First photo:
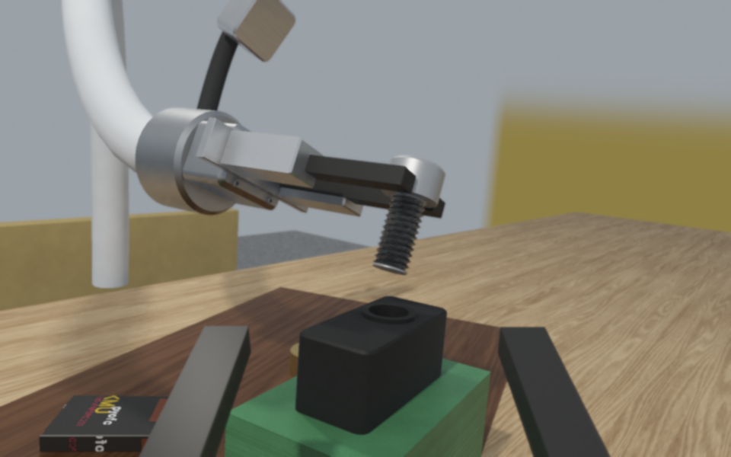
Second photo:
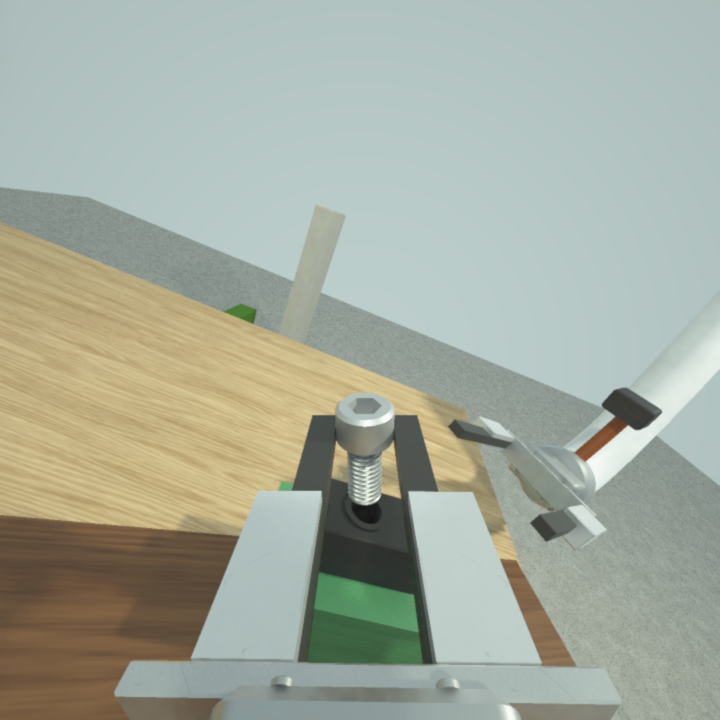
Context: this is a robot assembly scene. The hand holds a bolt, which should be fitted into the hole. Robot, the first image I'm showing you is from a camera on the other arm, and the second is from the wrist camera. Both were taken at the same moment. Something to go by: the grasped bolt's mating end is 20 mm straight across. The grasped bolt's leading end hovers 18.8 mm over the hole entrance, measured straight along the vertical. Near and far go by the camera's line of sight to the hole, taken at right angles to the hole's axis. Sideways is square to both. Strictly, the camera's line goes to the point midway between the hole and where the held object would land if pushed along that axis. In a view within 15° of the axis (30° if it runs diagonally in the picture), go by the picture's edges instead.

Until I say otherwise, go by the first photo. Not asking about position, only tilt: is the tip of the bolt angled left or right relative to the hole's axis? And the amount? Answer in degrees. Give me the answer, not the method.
left, 11 deg

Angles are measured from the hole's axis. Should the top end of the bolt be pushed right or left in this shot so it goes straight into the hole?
Left.

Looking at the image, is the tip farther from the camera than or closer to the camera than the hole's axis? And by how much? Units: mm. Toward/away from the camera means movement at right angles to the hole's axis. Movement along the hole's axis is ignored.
farther, 10.4 mm

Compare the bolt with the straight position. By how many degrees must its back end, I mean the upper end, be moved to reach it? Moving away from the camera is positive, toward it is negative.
-18°

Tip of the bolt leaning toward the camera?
Yes

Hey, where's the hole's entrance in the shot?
(388, 310)

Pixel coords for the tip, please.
(389, 270)

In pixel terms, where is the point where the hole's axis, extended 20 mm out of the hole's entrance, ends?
(392, 273)

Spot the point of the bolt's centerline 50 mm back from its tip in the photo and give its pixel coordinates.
(414, 181)

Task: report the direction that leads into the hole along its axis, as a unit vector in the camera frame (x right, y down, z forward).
[-0.07, 0.99, 0.15]

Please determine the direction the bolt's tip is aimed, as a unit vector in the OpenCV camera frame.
[-0.27, 0.95, -0.15]

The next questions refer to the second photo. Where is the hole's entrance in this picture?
(366, 508)

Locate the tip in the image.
(364, 492)

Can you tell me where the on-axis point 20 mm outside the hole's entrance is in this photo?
(378, 487)

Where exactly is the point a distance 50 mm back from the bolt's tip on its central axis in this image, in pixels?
(364, 421)

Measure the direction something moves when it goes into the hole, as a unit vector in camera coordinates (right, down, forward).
[-0.36, 0.85, 0.39]

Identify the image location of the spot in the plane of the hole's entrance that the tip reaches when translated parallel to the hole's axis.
(353, 513)

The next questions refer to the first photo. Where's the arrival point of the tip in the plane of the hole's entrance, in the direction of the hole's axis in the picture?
(386, 304)

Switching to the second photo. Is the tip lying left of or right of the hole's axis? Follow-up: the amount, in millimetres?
left, 5.5 mm

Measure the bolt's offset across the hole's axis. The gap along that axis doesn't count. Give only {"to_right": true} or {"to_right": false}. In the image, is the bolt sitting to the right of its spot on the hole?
{"to_right": false}
